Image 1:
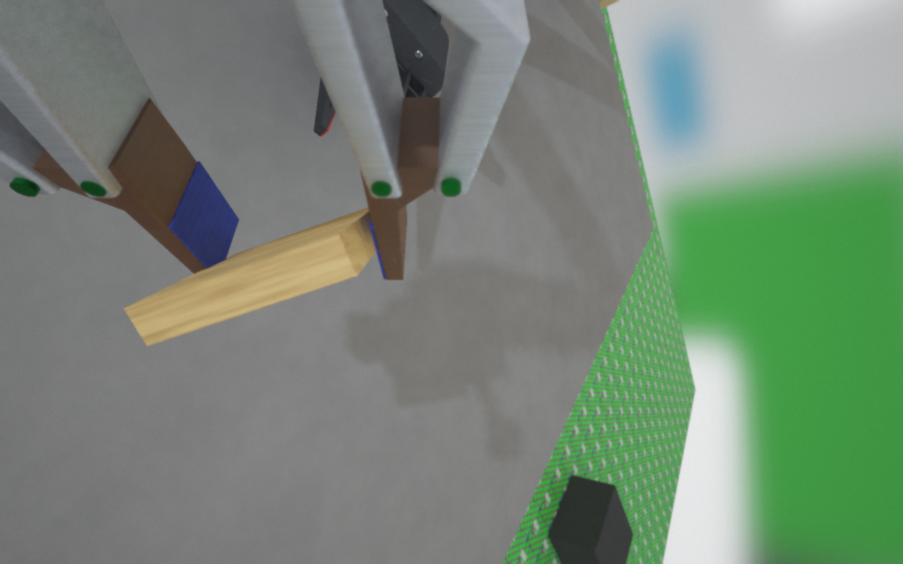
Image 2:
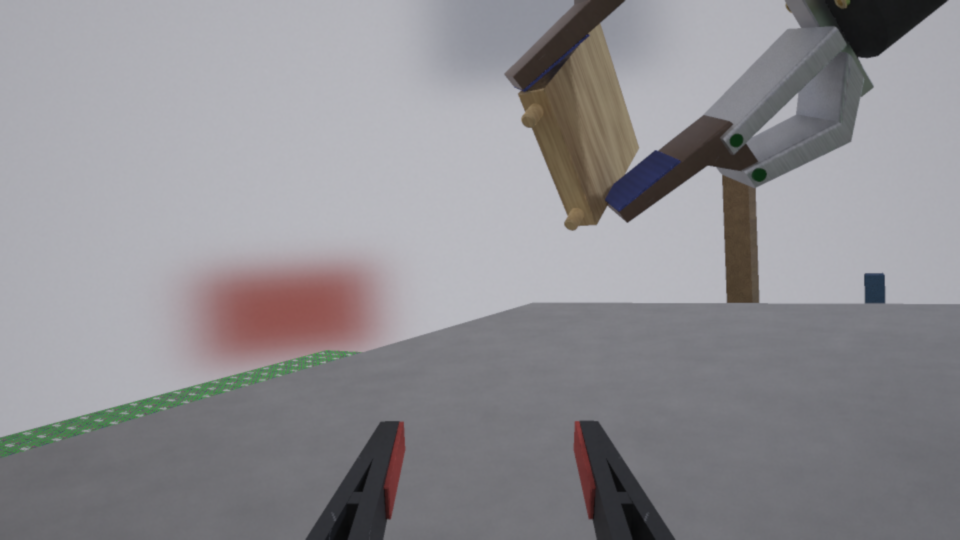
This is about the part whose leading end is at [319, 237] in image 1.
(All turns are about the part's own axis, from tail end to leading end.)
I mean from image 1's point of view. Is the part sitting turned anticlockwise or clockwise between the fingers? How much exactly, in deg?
18.9° anticlockwise
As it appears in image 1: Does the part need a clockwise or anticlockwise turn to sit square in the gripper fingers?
clockwise
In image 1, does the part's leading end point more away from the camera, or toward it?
away
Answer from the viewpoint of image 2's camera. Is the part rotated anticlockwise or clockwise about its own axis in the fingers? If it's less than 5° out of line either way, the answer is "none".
clockwise
